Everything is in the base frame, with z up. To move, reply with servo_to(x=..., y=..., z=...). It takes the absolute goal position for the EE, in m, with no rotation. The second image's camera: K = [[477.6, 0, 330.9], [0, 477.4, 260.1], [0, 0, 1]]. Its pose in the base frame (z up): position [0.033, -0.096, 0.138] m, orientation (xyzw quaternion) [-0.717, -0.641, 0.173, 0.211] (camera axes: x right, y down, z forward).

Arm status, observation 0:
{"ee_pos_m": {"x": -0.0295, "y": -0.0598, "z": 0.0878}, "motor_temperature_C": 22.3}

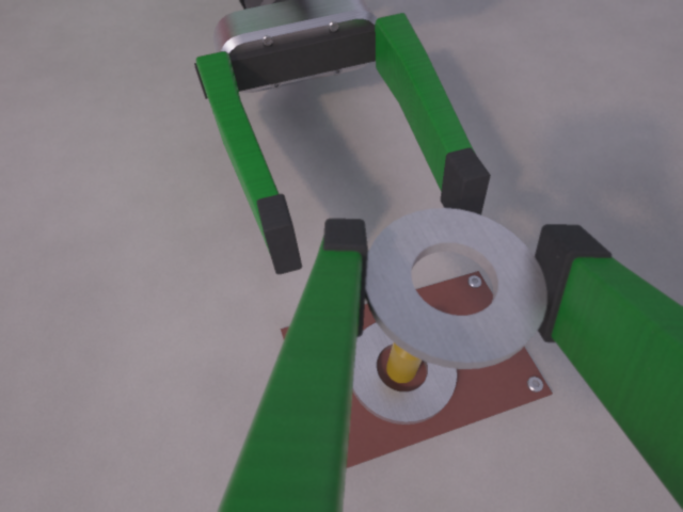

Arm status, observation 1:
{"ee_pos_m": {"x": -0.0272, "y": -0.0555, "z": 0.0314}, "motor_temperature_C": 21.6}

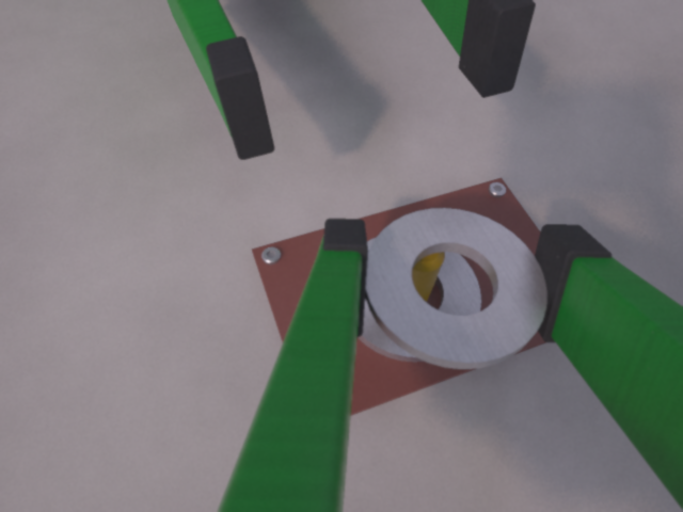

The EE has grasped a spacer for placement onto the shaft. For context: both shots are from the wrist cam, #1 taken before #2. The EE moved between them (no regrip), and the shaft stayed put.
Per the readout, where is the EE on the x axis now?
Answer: -0.0272
